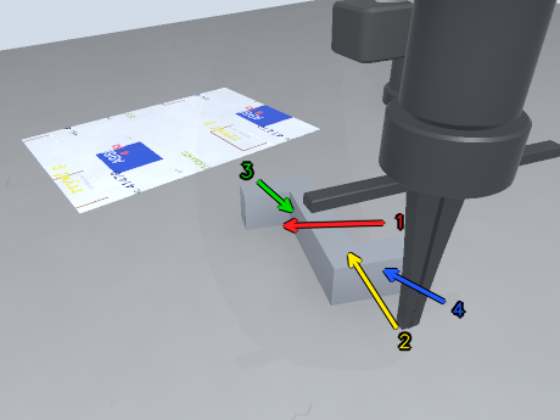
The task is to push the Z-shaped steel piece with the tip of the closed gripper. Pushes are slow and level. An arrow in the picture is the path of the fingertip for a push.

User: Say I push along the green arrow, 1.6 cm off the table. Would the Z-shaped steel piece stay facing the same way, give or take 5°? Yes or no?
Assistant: Yes
